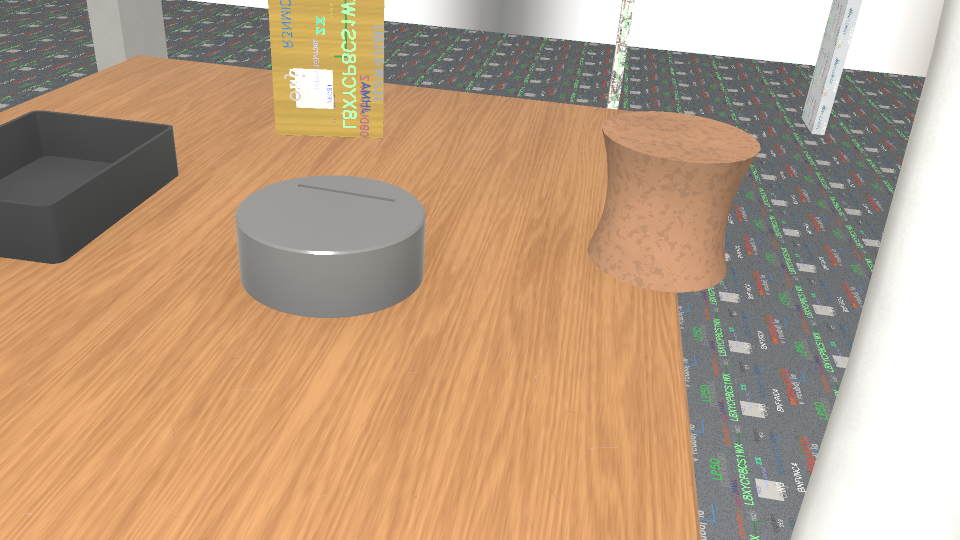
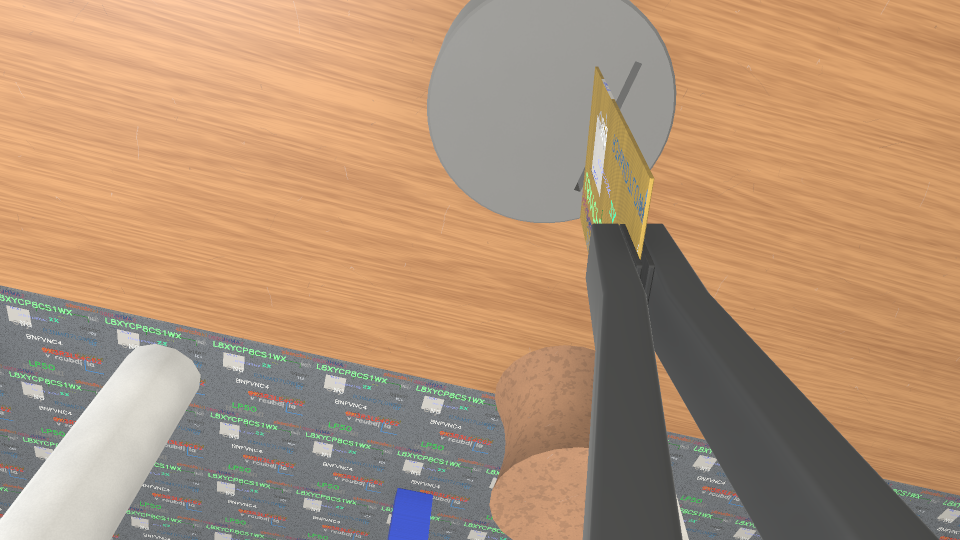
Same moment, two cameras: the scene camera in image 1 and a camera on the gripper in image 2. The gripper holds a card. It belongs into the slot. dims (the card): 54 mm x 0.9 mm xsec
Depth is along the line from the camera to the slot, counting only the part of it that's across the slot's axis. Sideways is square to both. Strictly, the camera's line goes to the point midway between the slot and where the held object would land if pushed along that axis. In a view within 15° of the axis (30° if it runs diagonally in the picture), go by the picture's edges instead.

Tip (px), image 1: (329, 136)
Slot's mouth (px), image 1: (346, 192)
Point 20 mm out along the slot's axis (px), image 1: (345, 158)
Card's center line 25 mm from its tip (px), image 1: (328, 88)
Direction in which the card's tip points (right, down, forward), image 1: [-0.07, 0.88, 0.48]
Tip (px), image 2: (588, 147)
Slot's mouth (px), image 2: (606, 130)
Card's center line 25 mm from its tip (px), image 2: (597, 177)
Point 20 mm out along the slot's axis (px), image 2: (613, 149)
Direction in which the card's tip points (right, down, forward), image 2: [0.03, -0.54, 0.84]
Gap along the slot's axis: 36.2 mm
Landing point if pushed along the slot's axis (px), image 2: (577, 112)
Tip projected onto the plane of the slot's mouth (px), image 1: (331, 201)
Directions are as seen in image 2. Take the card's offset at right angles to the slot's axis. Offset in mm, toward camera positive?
11.4 mm
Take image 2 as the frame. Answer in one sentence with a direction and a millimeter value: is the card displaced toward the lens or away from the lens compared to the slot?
It is displaced 11.4 mm toward the lens.
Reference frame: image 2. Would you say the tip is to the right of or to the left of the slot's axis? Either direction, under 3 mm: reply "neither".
Left
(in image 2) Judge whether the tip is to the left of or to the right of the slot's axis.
Left
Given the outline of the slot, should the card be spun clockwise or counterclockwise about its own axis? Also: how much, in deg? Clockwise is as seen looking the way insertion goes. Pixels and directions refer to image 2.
19° clockwise
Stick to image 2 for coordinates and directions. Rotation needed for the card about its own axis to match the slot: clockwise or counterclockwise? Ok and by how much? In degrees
19° clockwise
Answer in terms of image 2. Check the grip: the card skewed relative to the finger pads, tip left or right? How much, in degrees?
2° right
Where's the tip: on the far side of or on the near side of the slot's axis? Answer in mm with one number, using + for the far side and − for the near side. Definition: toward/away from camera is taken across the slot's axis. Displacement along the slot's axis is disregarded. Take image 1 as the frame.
-11.4
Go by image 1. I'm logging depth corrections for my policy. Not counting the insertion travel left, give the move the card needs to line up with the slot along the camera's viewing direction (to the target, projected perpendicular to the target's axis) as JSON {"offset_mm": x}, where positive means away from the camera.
{"offset_mm": 11.4}
